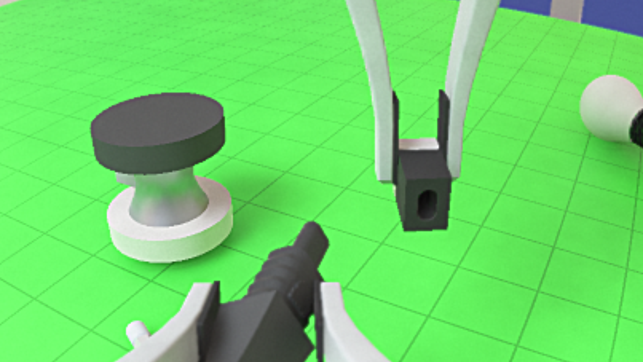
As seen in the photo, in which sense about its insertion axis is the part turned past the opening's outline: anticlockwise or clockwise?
anticlockwise
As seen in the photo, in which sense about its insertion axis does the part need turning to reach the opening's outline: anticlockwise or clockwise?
clockwise
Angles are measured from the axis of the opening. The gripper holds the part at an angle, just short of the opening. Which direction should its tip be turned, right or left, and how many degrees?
Left, 20 degrees
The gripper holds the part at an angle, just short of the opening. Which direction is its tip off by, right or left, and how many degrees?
Right, 20 degrees
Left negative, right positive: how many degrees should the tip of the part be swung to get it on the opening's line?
-20°
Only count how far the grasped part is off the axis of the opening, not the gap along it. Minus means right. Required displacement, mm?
-28.8 mm
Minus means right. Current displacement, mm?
28.8 mm
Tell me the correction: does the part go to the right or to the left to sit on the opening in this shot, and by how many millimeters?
To the right, 28.8 millimeters
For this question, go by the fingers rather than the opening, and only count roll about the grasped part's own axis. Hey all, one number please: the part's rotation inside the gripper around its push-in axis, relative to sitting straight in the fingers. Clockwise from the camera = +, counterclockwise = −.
-31°
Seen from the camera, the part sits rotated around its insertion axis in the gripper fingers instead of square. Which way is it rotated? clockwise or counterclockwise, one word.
counterclockwise
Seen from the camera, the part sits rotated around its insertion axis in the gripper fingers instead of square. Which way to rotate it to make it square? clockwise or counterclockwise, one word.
clockwise
